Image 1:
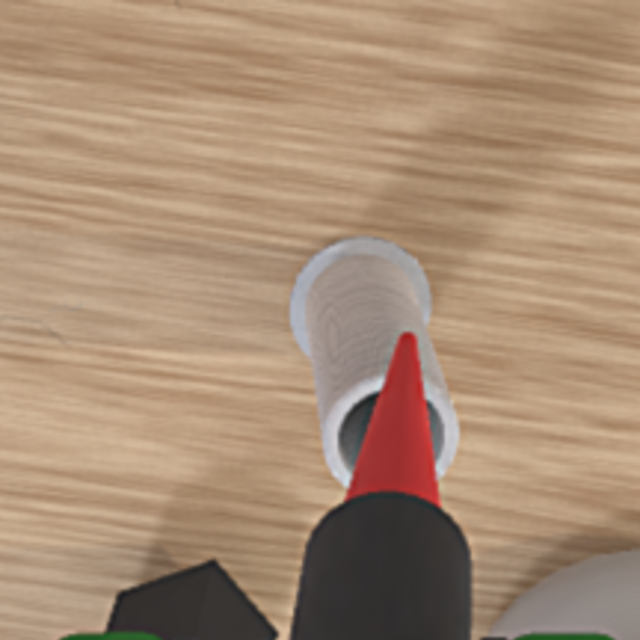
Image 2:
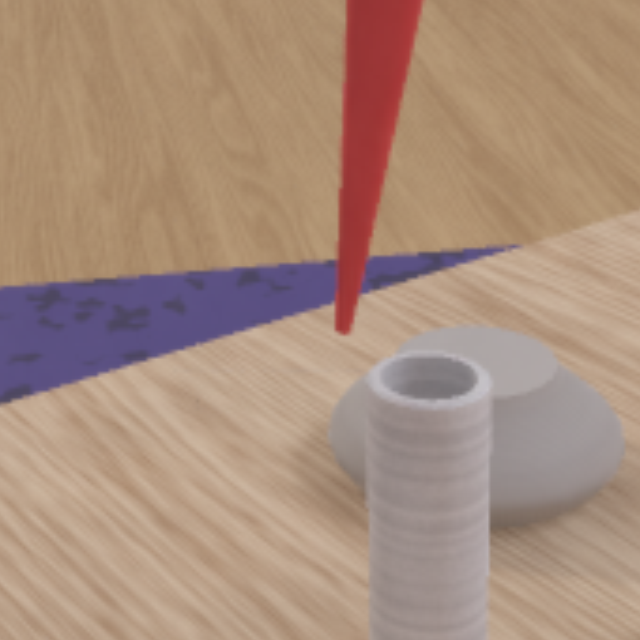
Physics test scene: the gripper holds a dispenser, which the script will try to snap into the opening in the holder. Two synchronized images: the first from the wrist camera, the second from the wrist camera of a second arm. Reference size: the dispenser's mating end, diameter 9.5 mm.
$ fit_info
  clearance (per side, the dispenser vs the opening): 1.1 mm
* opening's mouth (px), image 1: (390, 439)
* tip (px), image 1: (407, 340)
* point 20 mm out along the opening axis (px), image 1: (407, 509)
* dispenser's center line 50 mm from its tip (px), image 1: (386, 566)
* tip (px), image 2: (342, 330)
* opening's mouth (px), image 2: (429, 377)
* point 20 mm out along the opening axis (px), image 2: (429, 224)
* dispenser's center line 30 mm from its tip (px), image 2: (373, 88)
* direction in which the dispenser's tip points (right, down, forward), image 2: [-0.07, 0.93, 0.37]
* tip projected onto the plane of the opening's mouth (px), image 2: (343, 418)
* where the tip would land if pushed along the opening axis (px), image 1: (397, 308)
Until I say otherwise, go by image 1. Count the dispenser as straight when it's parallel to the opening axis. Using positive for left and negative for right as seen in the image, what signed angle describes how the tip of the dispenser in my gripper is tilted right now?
-7°
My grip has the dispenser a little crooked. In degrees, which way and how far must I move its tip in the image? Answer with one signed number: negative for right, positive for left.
7°
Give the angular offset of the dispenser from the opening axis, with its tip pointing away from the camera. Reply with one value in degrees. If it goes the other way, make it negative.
-1
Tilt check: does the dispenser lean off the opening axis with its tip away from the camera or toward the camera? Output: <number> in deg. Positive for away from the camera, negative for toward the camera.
-1
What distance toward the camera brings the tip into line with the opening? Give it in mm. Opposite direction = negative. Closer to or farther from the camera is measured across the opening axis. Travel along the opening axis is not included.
-14.2
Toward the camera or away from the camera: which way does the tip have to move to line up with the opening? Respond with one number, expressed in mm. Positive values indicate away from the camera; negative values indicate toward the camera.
14.2
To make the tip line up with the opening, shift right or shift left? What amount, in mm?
left, 4.2 mm
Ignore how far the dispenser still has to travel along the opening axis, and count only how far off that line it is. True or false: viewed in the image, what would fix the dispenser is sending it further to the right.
False
